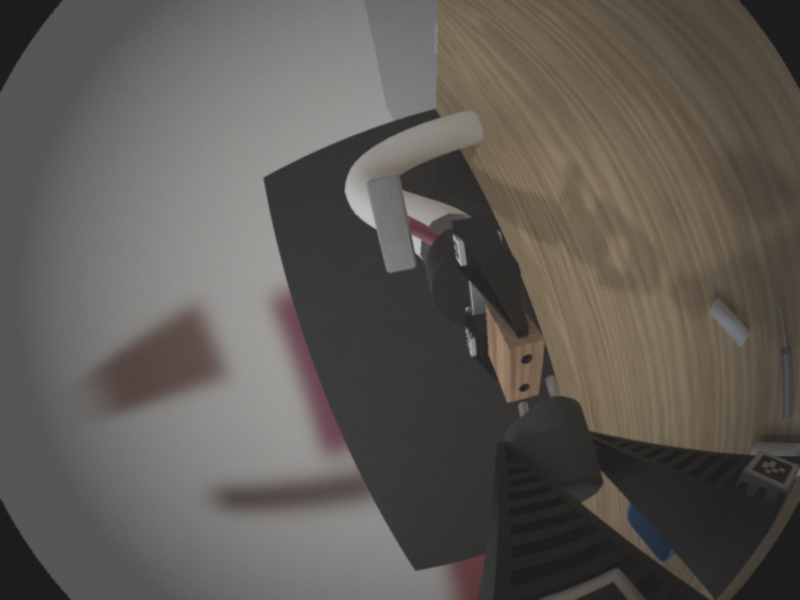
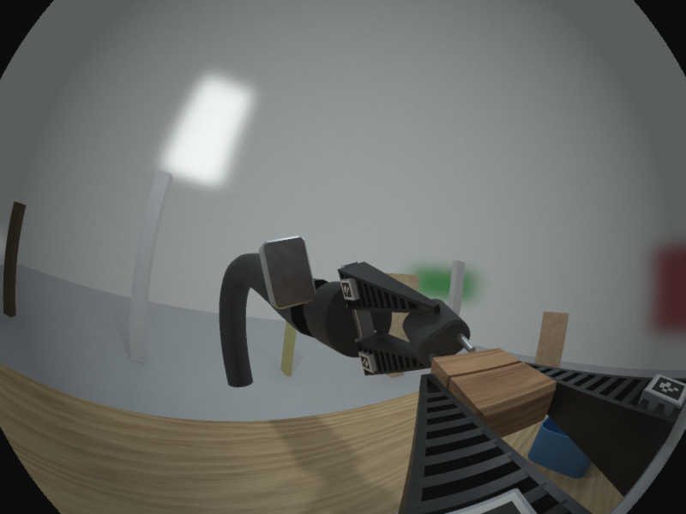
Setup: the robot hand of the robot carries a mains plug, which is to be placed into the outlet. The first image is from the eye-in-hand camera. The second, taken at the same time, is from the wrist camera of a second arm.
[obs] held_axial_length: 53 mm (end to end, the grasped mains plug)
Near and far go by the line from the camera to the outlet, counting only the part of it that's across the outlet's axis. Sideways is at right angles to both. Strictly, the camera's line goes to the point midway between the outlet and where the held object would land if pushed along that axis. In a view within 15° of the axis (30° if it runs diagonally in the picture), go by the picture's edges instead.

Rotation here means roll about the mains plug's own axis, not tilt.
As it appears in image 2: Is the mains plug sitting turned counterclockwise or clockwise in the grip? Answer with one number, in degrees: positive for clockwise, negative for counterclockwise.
-22
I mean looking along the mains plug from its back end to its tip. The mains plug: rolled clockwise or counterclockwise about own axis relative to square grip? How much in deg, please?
clockwise, 22°
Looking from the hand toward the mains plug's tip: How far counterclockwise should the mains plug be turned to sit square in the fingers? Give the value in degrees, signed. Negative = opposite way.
22
